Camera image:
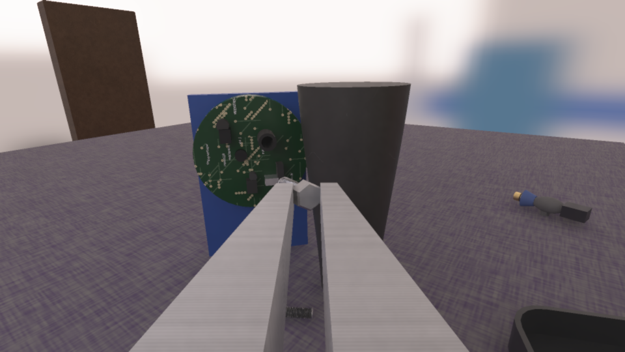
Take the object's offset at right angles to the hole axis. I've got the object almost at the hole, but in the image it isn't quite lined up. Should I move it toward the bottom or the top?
top

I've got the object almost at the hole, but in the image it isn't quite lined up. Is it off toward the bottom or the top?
bottom

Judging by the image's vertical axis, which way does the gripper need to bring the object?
Up

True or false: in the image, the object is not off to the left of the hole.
True

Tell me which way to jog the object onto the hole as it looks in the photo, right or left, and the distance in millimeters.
Left, 1.7 millimeters

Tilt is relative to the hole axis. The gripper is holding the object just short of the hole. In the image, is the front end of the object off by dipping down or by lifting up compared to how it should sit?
down

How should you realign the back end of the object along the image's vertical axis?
Tilt it down

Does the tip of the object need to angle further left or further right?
Further right
